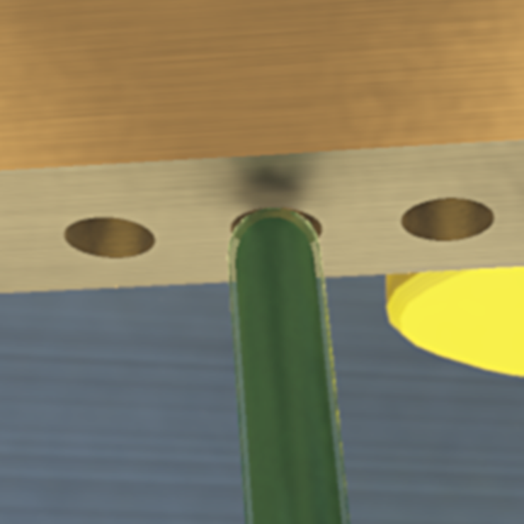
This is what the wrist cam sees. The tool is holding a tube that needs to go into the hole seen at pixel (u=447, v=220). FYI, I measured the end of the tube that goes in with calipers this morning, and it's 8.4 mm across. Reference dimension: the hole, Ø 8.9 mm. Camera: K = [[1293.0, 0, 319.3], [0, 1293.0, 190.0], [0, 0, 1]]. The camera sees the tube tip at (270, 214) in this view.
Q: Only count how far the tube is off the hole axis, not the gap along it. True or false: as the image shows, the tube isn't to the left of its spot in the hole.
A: False
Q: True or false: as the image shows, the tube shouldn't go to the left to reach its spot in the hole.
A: True
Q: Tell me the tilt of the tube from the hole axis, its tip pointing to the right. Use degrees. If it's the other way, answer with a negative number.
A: -5
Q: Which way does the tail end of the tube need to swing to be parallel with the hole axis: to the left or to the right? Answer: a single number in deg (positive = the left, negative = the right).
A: +5
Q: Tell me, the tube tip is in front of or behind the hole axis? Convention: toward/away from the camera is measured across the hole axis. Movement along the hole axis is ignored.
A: In front
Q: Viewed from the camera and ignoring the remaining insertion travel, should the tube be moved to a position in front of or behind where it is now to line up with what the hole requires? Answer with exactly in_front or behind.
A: behind
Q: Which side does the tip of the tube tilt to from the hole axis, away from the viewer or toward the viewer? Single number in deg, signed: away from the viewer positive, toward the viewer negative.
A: +1
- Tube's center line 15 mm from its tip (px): (284, 367)
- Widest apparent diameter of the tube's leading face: 42 px
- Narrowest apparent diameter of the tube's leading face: 20 px
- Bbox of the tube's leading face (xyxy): [249, 203, 291, 224]
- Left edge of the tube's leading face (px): (249, 216)
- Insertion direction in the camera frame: [0.00, -0.87, 0.49]
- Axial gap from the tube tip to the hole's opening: 1.8 mm
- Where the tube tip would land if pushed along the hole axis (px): (271, 197)
